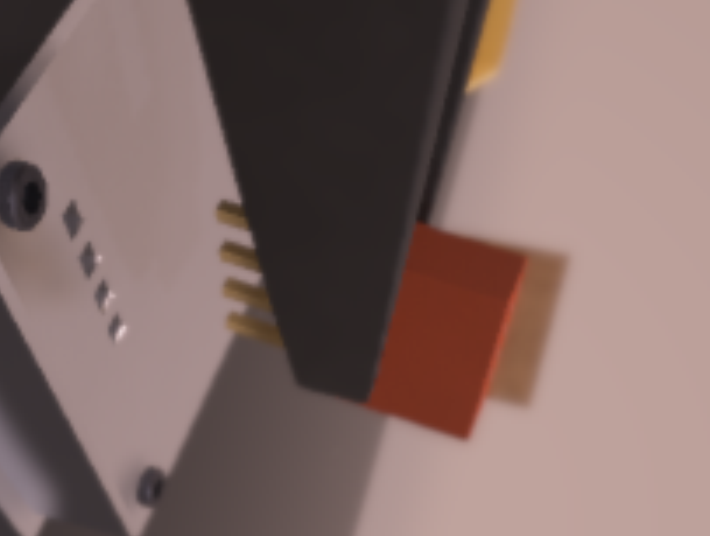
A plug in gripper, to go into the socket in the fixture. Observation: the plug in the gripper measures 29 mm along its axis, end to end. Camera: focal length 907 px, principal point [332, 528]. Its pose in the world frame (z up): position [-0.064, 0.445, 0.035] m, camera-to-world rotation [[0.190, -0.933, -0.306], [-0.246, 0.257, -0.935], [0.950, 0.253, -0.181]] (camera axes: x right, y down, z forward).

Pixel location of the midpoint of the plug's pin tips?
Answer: [224, 268]

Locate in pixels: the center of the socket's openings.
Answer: [97, 276]

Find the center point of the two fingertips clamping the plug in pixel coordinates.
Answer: [356, 342]

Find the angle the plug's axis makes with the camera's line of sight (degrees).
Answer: 70°

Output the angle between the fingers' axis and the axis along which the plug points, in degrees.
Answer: 93°

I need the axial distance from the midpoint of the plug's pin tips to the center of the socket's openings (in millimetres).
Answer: 10.2 mm

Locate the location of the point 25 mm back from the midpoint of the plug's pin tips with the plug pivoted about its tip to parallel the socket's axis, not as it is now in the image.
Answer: [460, 320]

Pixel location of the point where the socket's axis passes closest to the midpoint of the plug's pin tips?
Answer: [192, 298]

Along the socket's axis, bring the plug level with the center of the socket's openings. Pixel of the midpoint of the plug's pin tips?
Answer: [134, 249]

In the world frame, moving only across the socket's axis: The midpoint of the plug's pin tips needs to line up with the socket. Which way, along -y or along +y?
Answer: +y

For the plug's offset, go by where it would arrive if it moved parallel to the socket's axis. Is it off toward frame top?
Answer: Yes

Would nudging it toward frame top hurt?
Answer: Yes

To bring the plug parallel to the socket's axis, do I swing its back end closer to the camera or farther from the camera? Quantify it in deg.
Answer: closer, 1°

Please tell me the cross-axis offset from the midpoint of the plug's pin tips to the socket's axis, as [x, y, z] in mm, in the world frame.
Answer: [-2.8, 7.3, 0.0]

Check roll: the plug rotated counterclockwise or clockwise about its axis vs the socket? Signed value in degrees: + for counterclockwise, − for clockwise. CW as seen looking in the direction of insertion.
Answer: -3

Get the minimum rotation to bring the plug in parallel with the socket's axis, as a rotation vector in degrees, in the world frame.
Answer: [0, 6, 0]

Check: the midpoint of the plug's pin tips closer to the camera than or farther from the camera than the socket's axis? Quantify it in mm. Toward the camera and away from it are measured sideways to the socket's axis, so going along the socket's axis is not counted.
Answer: farther, 7.0 mm

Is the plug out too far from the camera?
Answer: Yes
